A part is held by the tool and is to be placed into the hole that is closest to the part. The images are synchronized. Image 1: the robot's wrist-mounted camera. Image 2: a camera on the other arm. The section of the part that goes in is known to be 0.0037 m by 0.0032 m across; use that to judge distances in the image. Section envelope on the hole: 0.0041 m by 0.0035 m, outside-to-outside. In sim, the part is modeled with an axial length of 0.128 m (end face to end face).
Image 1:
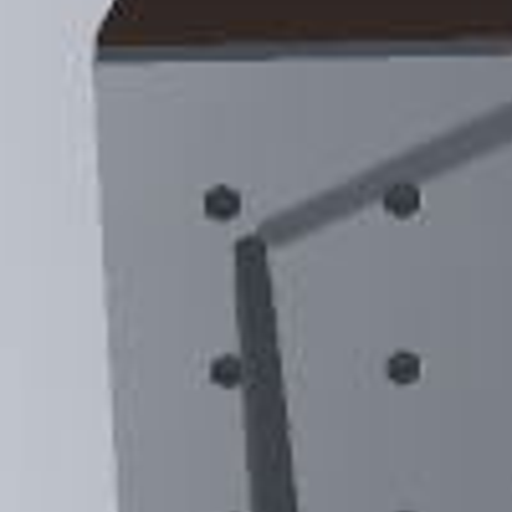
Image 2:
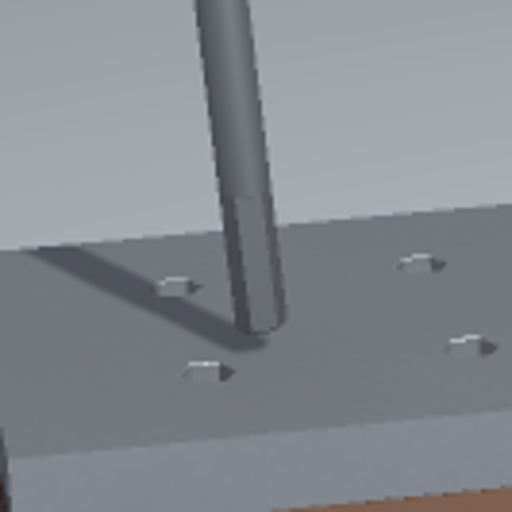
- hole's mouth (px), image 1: (222, 203)
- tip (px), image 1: (249, 250)
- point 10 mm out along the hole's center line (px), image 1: (220, 240)
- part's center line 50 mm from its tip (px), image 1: (267, 437)
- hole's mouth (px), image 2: (207, 372)
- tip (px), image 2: (262, 326)
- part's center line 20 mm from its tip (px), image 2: (227, 48)
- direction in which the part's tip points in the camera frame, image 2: [0.13, 0.94, 0.33]
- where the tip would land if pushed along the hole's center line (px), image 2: (263, 353)
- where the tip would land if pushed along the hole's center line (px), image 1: (250, 243)
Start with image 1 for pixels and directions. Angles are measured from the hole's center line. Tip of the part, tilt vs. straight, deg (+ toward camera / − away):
-4°
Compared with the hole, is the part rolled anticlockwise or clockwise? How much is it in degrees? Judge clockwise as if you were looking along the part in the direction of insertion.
Can't tell exactly from this view: probably between 11° clockwise and 22° anticlockwise. A closer look or another angle would help.
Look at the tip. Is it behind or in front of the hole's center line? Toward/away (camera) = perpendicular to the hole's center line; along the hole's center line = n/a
behind
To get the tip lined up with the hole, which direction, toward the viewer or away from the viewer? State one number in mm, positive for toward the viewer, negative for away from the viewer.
+4
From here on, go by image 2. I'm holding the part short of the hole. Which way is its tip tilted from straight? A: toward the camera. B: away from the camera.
A
